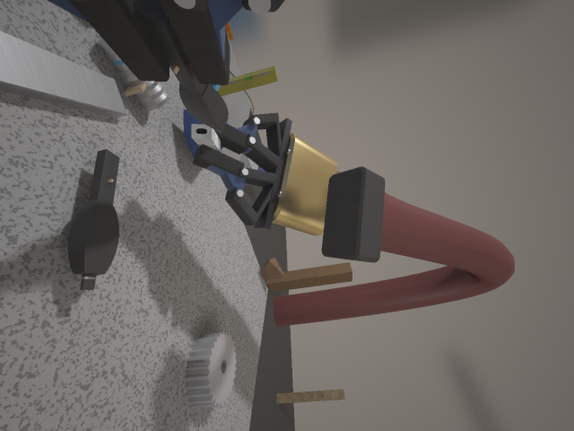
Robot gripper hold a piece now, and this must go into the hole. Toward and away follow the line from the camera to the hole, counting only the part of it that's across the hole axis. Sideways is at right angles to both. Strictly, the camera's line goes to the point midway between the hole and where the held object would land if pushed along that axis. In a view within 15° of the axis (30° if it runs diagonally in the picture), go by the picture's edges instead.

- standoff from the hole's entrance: 0.3 mm

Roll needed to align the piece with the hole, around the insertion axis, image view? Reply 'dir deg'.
ccw 27

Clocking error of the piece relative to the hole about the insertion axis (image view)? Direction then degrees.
CW 27 deg
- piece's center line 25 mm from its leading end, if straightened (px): (204, 103)

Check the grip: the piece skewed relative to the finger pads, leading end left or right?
left
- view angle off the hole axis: 29 deg
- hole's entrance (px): (201, 131)
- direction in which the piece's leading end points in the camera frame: [-0.09, -0.02, 1.00]

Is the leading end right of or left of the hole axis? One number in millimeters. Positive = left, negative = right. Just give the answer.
-8.6

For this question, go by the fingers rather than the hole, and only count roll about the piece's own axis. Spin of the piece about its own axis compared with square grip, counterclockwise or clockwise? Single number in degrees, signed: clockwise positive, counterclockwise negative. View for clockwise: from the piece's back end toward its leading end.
27
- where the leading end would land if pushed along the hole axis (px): (218, 129)
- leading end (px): (218, 129)

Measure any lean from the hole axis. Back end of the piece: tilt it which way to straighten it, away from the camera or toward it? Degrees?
Away from the camera, 3°
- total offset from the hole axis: 9.4 mm
